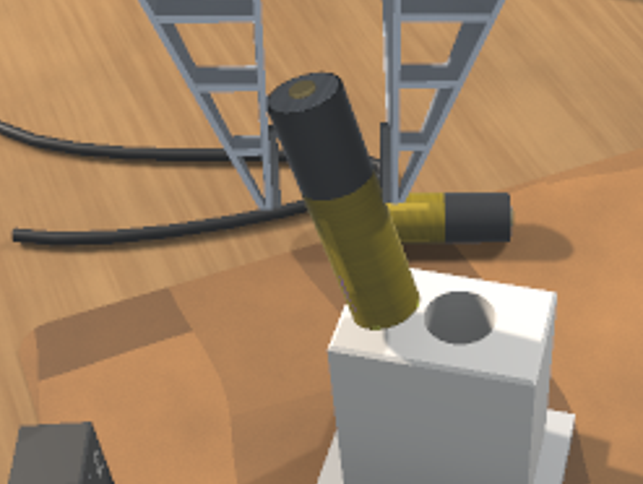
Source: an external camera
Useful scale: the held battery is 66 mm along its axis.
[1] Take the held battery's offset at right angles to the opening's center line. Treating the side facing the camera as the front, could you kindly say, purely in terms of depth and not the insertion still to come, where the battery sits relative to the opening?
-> In front of it
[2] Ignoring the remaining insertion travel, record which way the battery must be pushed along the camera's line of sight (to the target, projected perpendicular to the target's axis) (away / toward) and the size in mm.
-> Away, 2.9 mm
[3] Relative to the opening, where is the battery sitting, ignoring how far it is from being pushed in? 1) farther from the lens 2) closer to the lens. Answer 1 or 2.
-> 2
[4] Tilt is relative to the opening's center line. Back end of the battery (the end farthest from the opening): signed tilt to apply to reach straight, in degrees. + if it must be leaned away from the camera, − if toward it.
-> -9°
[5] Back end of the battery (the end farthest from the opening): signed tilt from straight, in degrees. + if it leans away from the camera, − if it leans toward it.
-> 9°
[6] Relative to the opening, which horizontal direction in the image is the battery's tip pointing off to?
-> Right
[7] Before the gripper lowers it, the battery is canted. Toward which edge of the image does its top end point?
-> Left
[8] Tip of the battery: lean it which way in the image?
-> Left
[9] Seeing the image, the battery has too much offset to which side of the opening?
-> The left
